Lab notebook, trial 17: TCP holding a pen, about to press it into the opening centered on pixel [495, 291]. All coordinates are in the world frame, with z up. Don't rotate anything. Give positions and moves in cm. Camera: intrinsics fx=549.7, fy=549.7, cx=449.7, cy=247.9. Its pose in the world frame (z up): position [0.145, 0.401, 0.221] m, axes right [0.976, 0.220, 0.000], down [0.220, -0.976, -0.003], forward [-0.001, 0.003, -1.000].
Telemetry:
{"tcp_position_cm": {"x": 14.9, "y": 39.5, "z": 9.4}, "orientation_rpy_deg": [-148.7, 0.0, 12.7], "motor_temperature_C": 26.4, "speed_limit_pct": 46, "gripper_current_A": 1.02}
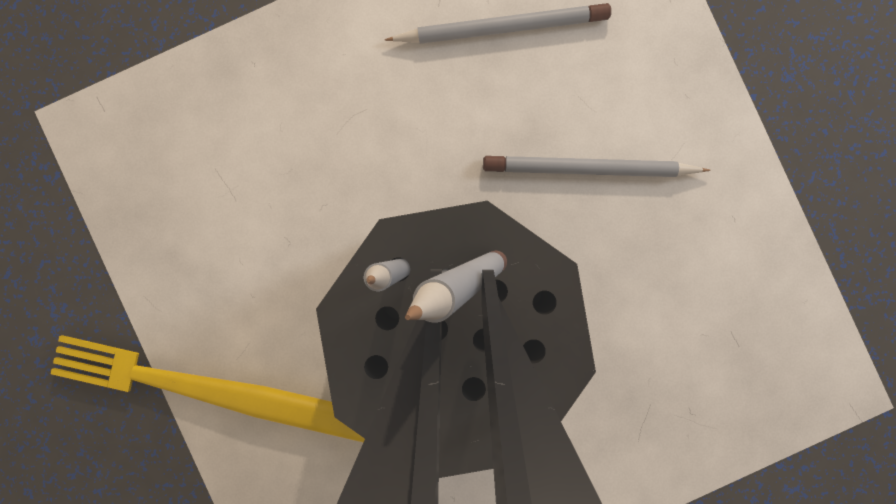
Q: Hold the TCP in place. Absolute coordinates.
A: {"x": 14.9, "y": 39.5, "z": 9.4}

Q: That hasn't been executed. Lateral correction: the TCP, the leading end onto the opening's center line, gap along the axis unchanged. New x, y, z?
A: {"x": 15.3, "y": 38.4, "z": 9.4}
